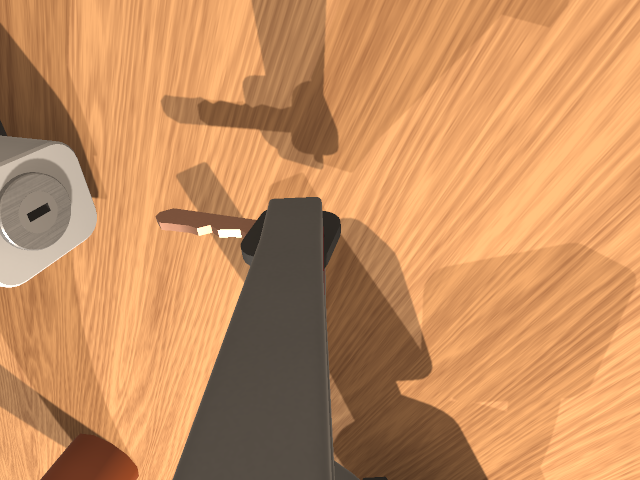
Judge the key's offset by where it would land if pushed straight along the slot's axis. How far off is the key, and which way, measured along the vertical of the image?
4 mm toward the top

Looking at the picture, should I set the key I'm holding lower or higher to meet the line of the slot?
lower

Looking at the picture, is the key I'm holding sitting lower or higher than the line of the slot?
higher

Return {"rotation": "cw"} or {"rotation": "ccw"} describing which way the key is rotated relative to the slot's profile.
{"rotation": "ccw"}

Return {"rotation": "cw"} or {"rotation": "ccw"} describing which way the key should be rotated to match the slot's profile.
{"rotation": "cw"}

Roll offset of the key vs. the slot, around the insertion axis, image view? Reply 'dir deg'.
ccw 5
